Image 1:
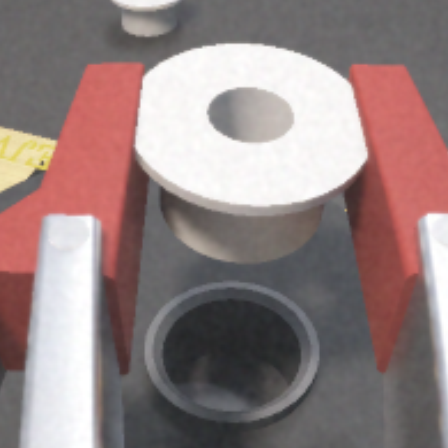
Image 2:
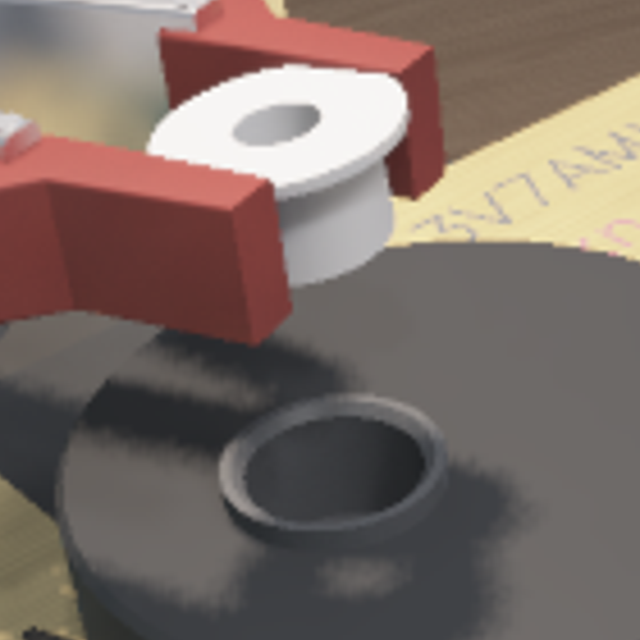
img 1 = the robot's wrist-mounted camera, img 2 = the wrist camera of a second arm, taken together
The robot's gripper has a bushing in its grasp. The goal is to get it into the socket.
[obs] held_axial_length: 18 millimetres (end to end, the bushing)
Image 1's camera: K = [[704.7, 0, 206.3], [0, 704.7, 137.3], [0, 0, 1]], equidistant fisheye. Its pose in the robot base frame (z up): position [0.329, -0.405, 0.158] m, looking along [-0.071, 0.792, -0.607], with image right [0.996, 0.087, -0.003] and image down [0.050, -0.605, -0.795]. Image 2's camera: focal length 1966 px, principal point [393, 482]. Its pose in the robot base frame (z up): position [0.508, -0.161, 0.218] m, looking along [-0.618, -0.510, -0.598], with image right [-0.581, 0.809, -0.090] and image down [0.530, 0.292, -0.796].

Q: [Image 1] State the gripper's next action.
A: Tilt the bushing's back end 3 degrees left and 4 degrees farther from the camera, pivoting on its bottom. Move the bushing 0.6 mm left and 0.8 mm closer to the camera. Then slide it straight in.
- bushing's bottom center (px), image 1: [241, 198]
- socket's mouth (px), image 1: [232, 346]
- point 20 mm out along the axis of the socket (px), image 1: [234, 281]
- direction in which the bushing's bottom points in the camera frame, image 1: [-0.04, 0.74, 0.67]
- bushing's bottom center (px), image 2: [303, 236]
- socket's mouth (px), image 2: [332, 459]
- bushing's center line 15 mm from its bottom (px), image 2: [280, 141]
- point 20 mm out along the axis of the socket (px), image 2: [317, 350]
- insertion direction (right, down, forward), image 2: [0.09, 0.80, 0.60]
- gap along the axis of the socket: 39.6 mm
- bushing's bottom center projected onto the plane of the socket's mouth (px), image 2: [334, 463]
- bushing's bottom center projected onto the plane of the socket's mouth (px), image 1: [235, 344]
